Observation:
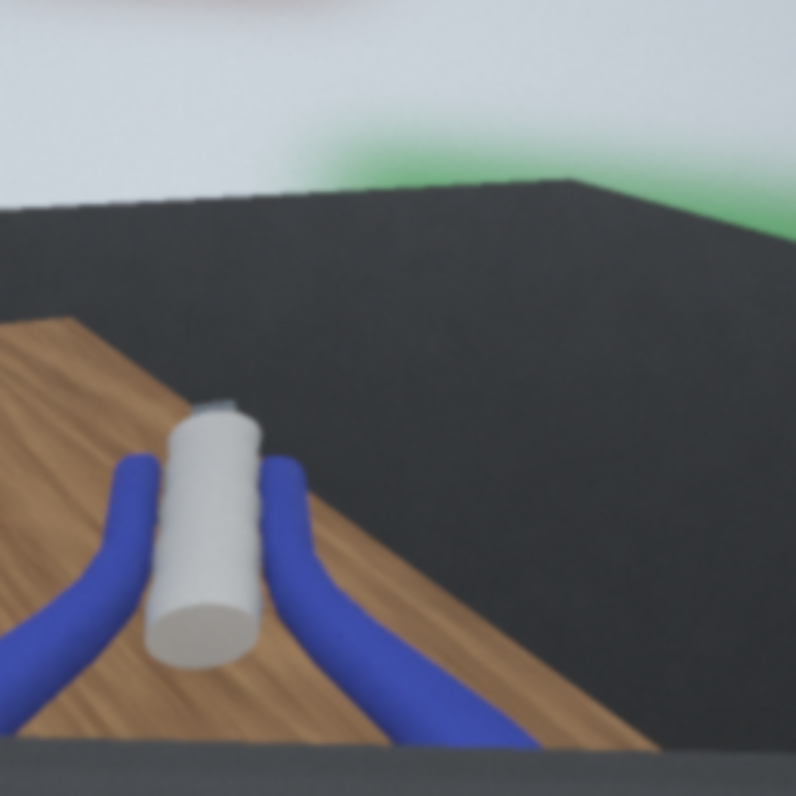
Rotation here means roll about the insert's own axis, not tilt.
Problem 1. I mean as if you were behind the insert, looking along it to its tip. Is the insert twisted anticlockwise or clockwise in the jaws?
anticlockwise
